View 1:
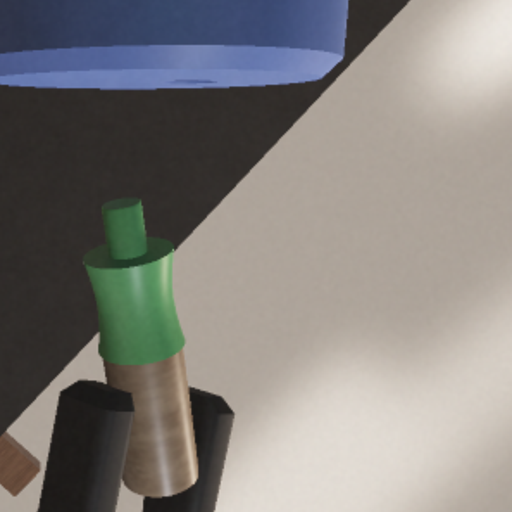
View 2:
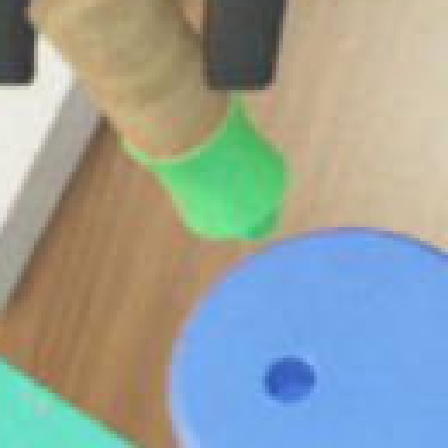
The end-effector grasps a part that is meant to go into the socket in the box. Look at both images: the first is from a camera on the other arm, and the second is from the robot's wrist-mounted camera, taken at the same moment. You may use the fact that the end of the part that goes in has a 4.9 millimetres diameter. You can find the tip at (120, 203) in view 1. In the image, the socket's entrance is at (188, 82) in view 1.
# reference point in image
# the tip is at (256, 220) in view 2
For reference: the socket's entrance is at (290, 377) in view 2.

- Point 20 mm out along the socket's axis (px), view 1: (179, 267)
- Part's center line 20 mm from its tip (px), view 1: (142, 349)
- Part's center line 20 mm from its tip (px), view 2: (174, 107)
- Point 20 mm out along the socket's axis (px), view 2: (266, 281)
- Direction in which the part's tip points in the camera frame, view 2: [0.42, 0.43, 0.80]
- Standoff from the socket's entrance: 14 mm
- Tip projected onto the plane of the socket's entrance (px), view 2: (273, 289)
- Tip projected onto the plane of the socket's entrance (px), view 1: (124, 86)
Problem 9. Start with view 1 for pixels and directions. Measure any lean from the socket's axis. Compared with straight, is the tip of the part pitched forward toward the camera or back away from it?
The tip is pitched forward toward the camera.
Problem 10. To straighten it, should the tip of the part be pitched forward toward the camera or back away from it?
The tip should be pitched back away from the camera.
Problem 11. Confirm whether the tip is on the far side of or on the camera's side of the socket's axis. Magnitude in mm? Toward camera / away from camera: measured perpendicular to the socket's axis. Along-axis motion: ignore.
9 mm to the far side
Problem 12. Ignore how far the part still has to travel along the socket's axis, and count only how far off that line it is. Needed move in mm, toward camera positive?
9 mm
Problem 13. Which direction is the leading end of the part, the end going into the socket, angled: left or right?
left
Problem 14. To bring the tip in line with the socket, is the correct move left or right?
Right
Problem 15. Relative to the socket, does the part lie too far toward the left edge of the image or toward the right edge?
It lies too far toward the left edge.
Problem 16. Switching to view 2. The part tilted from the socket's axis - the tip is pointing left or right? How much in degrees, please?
14 deg right
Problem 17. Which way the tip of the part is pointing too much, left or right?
It points too much to the right.
